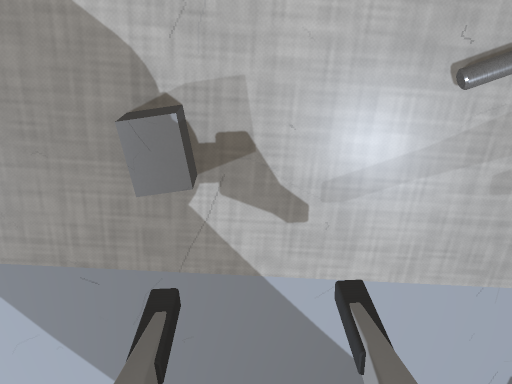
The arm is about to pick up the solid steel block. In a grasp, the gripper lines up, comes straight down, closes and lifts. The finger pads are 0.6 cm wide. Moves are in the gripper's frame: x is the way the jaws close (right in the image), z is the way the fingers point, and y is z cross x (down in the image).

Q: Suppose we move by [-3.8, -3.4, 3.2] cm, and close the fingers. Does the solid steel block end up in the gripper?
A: Yes
